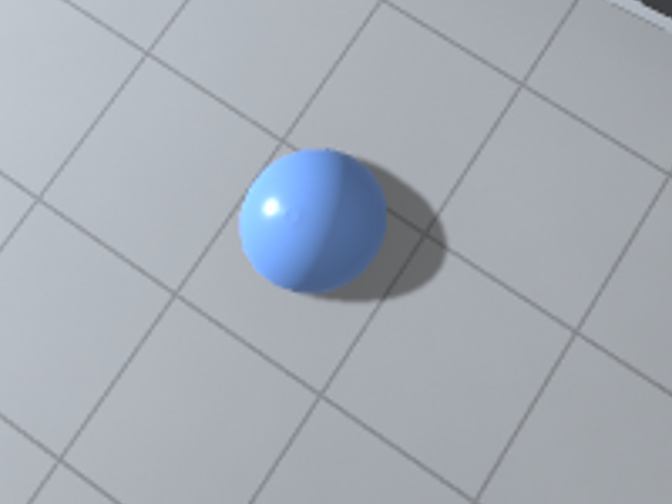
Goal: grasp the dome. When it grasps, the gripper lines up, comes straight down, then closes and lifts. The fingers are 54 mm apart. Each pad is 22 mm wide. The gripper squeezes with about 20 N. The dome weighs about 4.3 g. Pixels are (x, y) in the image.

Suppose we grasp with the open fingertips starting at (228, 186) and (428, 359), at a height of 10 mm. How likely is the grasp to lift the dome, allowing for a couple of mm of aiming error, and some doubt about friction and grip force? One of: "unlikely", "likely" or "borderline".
borderline
